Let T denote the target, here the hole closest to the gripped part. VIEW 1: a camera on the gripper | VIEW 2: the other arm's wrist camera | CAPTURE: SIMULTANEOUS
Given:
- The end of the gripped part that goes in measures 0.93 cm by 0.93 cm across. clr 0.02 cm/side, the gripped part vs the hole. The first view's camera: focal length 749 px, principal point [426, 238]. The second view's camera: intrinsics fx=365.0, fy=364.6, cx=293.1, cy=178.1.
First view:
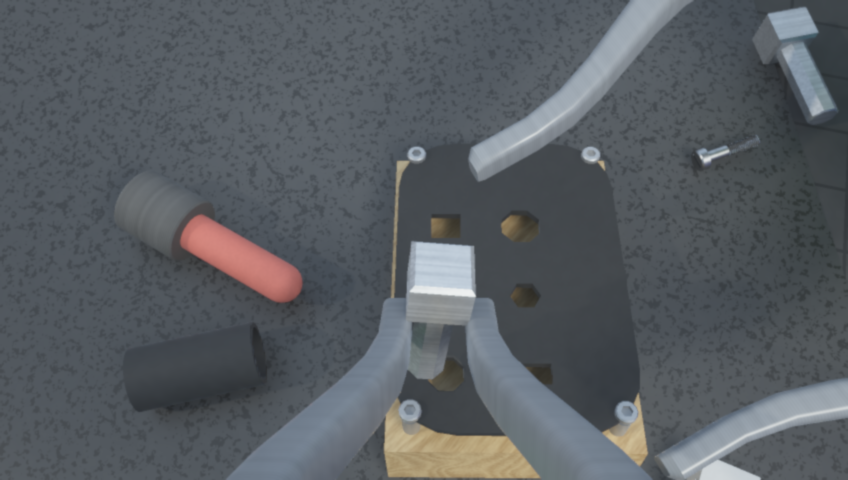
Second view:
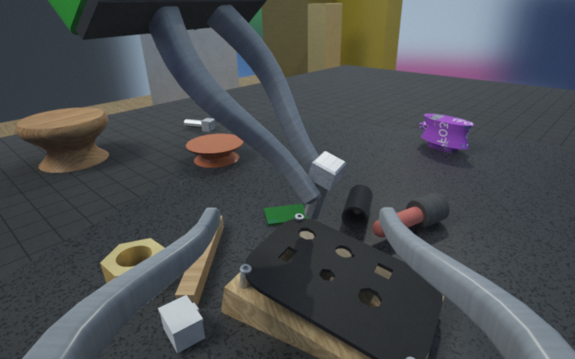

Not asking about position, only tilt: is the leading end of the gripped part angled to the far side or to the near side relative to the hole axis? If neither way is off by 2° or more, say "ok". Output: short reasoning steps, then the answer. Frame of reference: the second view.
If it were straight, the gripped part would be seen about 54° from end-on
It's seen about 46° from end-on
Its back end leans 54 - 46 = 8° to the near side, so its leading end points to the far side
Final answer: Far side

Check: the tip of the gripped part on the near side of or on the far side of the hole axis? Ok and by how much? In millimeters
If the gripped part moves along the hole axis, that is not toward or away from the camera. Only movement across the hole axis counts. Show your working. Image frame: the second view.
The second view: leading end at [311, 214], hole at [307, 233]
The first view: leading end at [424, 363], hole at [446, 373]
Let g be the gap along the axis, d the offset away from the second view's camera, and s the offset to the right in the second view
s ≈ 0.1 mm
In the second view it looks 11.8 mm out along the axis: 0.78 g + 0.63 d = 11.8
In the first view it looks -5.6 mm across the axis (right is positive): -0.93 d - 0.36 s = -5.6
Solving: g = 10.3 mm, d = 6.0 mm
Final answer: Far side, 6.0 mm

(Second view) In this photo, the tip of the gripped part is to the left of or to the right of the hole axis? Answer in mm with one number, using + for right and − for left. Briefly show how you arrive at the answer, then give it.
Leading end at [311, 214], hole at [307, 233]
Gap along the axis ≈ 10.4 mm
Pushed straight in, it lands at [308, 227]
Its miss has a component of 0.2 px right
Scale that way ≈ 1.65 px/mm
Offset = 0.2 / 1.65 = 0.1 mm
Final answer: 0.1

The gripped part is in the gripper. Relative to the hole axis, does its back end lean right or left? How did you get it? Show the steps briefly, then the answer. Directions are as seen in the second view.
Leading end at [311, 214]
30 mm back along its center line: [324, 176]
If it were straight, that would be at [321, 171]
The difference has a component of 4.4 px right
At about 1.82 px/mm, that's 4.4 / 1.82 = 2.4 mm
Its back end leans asin(2.4 / 30) = 5° that way, so its leading end points left
Final answer: Right
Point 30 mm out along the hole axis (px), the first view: [447, 322]
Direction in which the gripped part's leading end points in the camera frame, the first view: [-0.10, 0.65, 0.75]
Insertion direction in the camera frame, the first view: [0.01, 0.55, 0.83]
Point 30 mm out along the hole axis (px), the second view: [316, 192]
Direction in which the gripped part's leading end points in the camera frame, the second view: [-0.20, 0.74, 0.64]
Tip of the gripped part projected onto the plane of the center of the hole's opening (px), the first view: [425, 379]

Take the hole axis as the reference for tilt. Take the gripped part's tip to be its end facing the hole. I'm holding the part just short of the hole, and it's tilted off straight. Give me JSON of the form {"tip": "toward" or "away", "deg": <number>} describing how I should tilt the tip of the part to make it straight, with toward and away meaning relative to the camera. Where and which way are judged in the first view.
{"tip": "away", "deg": 7}

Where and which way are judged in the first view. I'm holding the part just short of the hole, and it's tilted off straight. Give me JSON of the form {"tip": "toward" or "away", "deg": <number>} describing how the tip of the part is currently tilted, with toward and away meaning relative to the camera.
{"tip": "toward", "deg": 7}
